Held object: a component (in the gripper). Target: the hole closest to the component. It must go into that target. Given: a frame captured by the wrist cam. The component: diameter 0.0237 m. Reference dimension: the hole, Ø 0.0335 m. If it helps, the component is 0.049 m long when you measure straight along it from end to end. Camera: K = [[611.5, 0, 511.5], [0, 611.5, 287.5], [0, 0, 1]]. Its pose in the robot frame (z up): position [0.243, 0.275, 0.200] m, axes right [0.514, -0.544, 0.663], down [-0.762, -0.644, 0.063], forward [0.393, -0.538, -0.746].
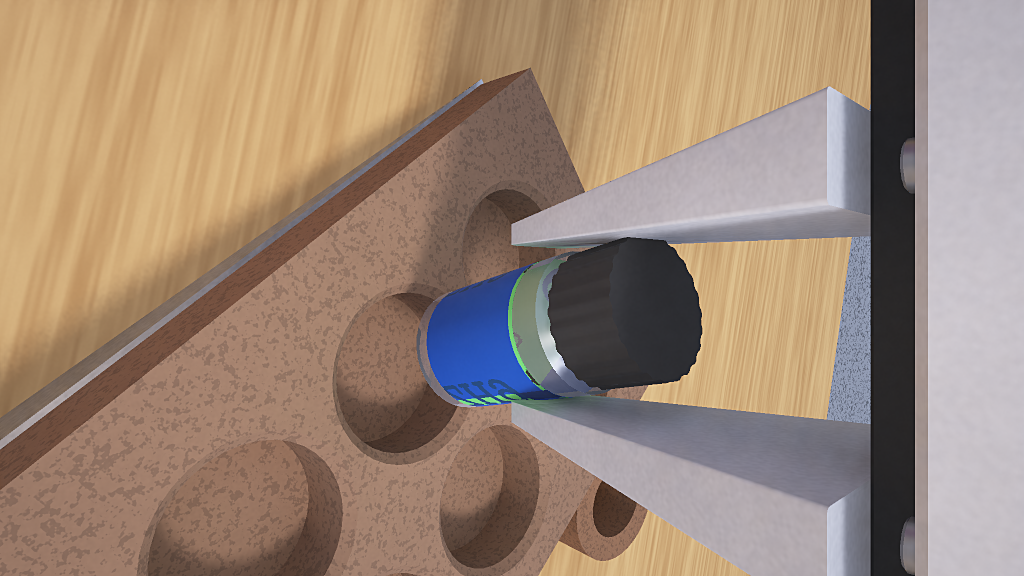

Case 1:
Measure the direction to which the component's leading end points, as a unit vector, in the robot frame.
[-0.21, -0.17, -0.96]
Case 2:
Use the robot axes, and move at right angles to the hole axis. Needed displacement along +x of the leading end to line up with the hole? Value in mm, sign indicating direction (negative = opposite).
-8
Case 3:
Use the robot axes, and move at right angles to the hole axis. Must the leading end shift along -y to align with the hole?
No
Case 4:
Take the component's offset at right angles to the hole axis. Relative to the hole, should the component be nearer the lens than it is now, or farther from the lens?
Nearer
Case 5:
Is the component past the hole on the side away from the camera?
Yes
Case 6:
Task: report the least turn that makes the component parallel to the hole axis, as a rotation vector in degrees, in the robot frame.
[11, -6, -1]
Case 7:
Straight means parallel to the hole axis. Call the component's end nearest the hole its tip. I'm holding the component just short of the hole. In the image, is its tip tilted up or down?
Down
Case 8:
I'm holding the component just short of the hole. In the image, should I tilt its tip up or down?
Up
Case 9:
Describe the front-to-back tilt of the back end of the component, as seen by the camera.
Leaning toward the camera
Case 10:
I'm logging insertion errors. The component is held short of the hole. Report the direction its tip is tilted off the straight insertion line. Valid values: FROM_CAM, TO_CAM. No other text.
FROM_CAM
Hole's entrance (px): [413, 373]
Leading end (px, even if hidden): [460, 349]
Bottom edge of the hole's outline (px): [401, 454]
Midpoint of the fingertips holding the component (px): [535, 321]
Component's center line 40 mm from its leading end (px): [610, 316]
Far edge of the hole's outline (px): [471, 378]
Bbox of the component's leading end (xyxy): [419, 302, 496, 397]
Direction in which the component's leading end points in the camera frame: [-0.65, 0.20, 0.73]
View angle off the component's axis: 37°
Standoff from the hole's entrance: 8 mm
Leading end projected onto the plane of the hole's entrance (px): [435, 346]
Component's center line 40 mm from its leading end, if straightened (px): [626, 365]
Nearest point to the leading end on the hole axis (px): [438, 376]
